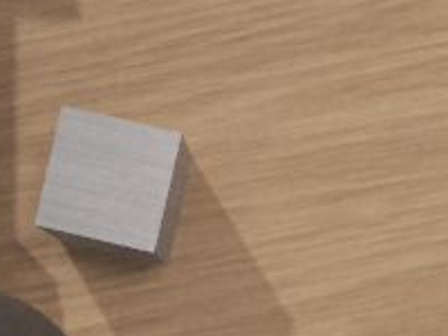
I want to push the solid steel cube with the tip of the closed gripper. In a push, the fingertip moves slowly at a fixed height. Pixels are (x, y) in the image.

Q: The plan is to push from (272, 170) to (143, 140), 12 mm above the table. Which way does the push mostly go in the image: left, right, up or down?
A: left

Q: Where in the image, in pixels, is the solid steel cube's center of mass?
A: (117, 189)

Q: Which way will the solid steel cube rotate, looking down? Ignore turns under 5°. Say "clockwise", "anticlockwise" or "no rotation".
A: anticlockwise
